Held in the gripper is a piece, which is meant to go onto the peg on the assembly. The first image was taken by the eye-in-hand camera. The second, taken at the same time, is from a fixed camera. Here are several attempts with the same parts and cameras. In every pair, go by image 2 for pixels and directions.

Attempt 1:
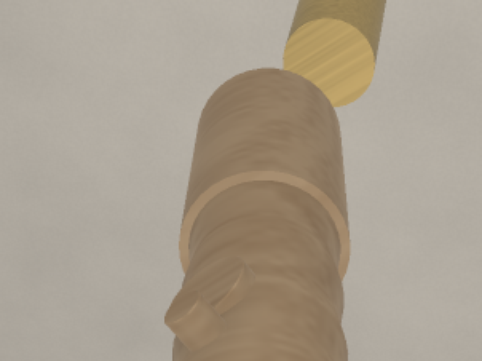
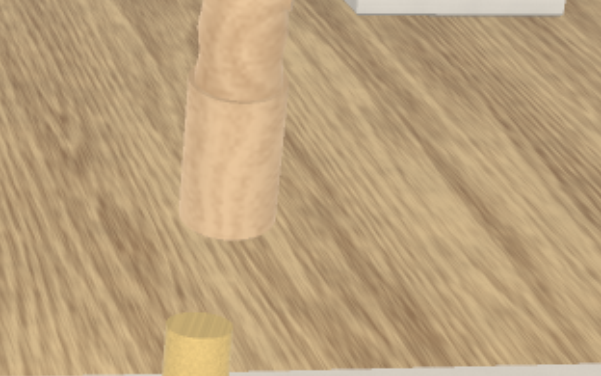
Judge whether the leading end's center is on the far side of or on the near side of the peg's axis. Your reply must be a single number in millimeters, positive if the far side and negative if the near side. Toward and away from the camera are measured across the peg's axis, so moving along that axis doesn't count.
3
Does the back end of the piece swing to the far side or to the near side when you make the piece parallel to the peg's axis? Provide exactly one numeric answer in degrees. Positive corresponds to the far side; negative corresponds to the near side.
10
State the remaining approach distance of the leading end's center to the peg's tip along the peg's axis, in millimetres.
16 mm

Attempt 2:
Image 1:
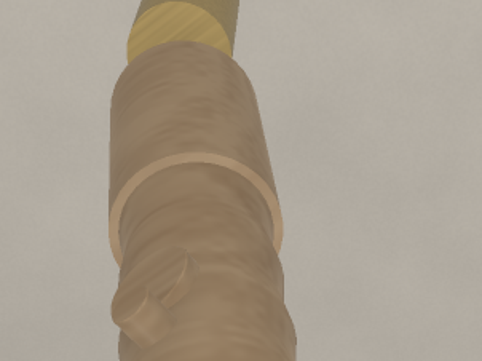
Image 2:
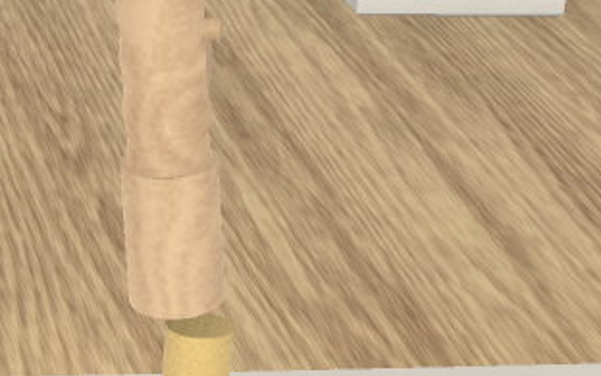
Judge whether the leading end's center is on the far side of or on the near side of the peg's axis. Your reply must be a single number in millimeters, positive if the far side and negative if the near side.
3
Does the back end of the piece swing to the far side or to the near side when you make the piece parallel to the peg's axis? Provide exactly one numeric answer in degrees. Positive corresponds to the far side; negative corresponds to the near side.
3
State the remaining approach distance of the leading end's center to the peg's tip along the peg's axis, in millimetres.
3 mm

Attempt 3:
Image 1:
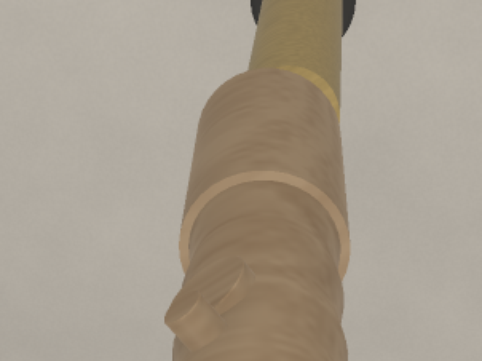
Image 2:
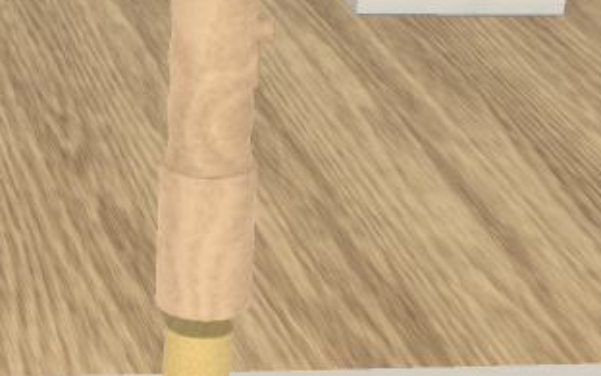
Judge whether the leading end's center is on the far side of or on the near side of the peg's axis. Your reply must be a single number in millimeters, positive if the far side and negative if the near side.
2
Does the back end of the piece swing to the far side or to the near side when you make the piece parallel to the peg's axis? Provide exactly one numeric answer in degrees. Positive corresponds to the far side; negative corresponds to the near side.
2
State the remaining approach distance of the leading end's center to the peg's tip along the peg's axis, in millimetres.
3 mm

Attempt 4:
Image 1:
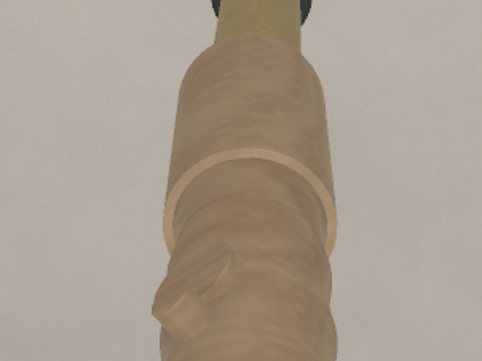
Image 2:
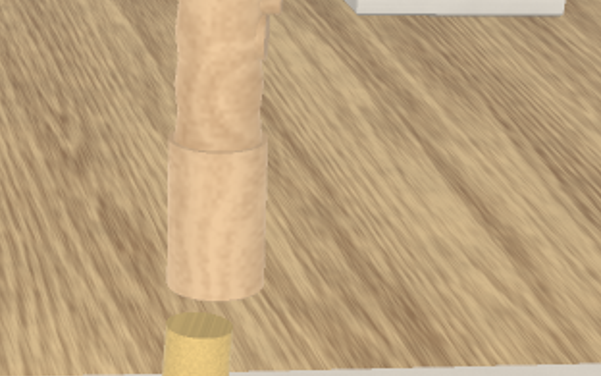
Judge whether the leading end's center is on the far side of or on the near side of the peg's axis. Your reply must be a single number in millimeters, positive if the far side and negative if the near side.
-2
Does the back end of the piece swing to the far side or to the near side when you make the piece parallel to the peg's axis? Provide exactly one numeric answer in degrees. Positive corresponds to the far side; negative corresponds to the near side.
-1
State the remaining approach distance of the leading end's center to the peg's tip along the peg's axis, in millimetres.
7 mm

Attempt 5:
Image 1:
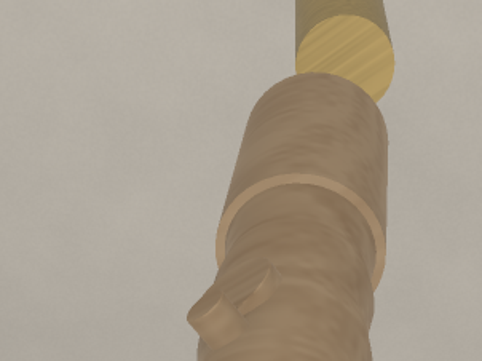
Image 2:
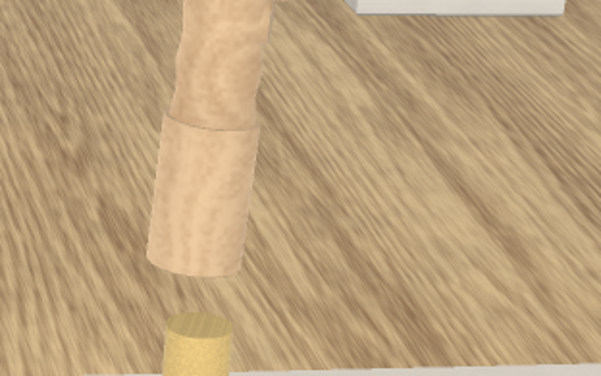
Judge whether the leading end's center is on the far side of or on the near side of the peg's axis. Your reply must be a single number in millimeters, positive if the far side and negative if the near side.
5
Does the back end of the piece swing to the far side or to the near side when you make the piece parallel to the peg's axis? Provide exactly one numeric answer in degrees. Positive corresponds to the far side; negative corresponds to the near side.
-3
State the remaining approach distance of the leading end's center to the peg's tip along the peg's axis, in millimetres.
8 mm

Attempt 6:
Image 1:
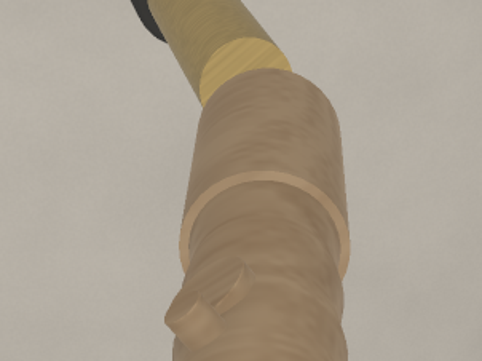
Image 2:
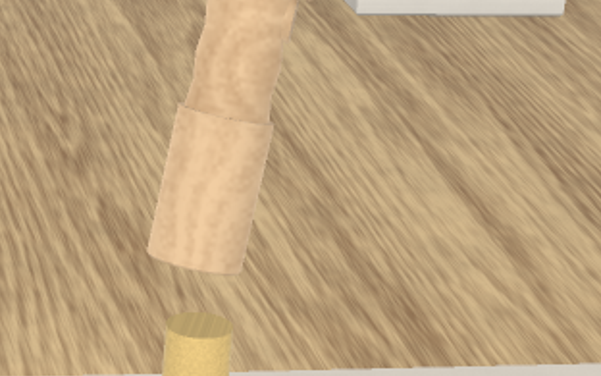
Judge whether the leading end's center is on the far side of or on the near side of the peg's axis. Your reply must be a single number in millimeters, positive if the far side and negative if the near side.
1
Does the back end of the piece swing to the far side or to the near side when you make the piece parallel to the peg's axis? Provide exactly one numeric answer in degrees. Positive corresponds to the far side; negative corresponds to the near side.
-12
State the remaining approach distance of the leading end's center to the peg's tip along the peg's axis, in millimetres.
9 mm
